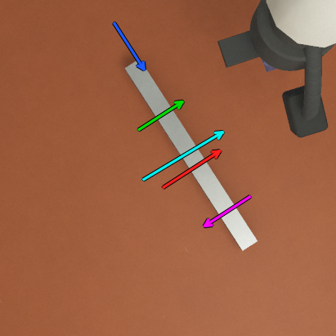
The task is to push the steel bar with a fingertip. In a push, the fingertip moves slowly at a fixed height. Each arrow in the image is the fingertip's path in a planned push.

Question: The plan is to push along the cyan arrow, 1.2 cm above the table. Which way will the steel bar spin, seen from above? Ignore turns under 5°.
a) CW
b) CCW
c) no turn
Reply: a
